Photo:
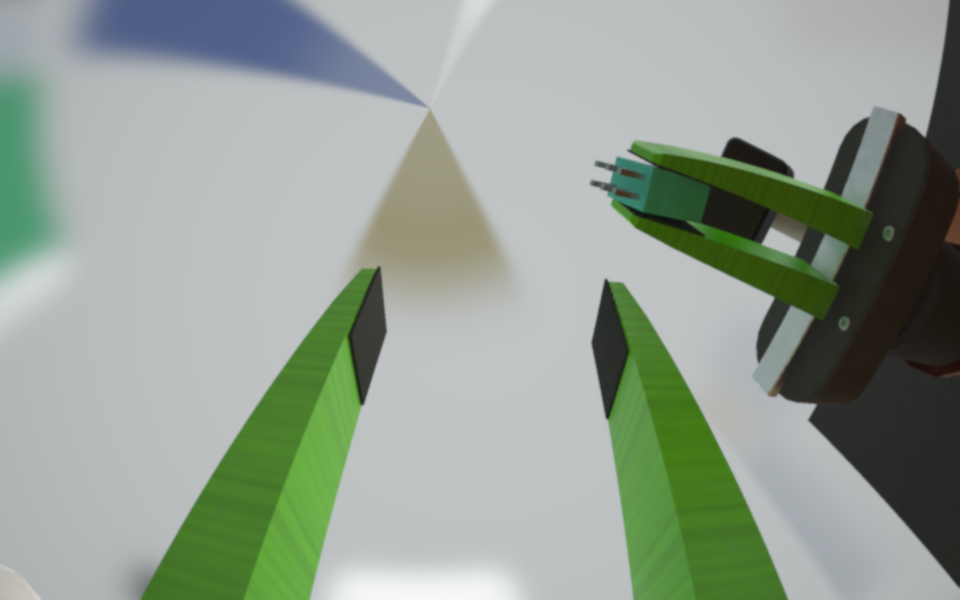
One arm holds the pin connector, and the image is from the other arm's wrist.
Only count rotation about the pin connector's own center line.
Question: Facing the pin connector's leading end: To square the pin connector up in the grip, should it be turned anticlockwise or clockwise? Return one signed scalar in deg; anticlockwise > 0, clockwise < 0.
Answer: -6
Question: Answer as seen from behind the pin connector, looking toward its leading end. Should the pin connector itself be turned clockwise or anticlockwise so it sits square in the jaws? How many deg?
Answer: 6° anticlockwise
